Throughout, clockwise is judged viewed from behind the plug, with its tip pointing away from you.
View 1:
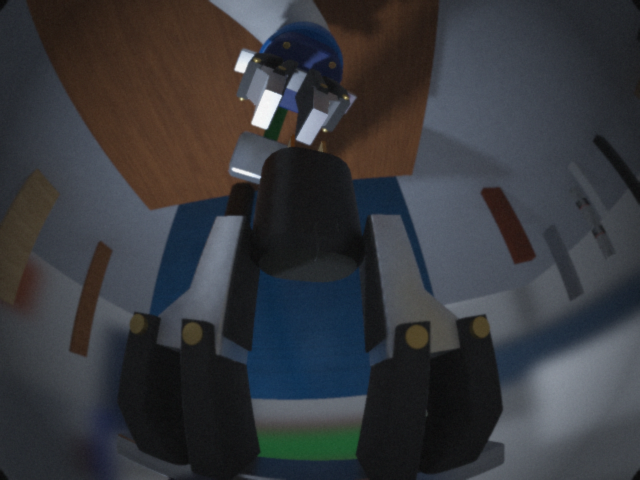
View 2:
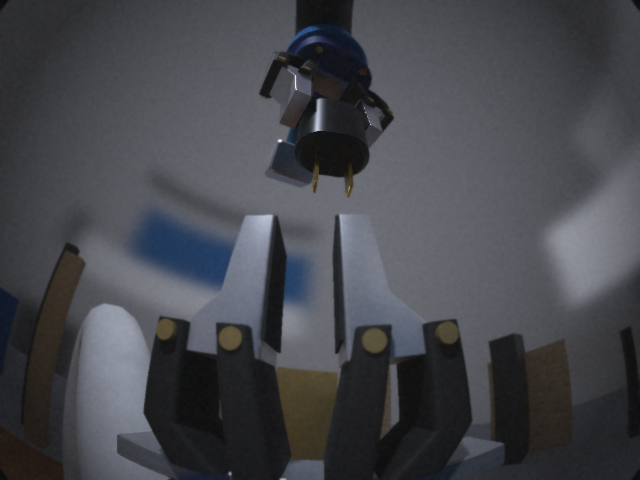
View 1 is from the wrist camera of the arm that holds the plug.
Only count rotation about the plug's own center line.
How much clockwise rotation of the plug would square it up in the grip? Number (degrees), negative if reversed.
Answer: -19
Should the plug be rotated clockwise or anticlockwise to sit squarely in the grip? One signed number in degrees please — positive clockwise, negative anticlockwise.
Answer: -19
